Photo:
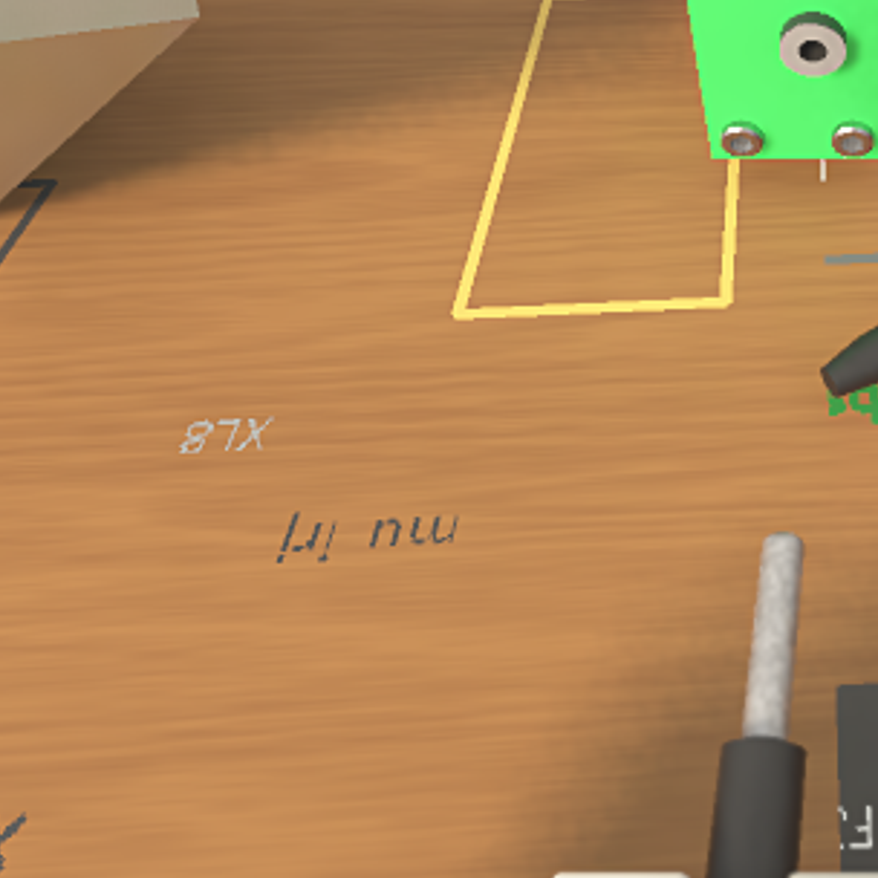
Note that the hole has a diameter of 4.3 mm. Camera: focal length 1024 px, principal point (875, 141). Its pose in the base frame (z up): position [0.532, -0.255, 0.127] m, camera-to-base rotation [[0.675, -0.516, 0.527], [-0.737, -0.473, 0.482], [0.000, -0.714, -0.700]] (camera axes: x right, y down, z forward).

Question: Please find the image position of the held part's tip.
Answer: (784, 537)
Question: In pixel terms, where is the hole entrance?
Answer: (812, 51)
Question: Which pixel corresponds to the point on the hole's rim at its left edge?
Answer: (798, 50)
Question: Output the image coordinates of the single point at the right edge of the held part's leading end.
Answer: (798, 538)
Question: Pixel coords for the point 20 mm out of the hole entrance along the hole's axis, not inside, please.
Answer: (806, 147)
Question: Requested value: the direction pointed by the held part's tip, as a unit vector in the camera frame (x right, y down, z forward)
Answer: [0.03, -0.71, 0.70]
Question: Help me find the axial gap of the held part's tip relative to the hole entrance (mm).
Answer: 73.2
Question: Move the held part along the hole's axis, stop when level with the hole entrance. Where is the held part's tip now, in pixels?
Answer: (815, 51)
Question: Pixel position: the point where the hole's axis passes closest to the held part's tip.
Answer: (779, 537)
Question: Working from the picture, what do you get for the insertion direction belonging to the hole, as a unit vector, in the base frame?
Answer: [0.74, 0.68, 0.00]
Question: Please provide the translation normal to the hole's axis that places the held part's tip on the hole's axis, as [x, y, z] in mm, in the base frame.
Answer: [-0.3, 0.4, 0.0]
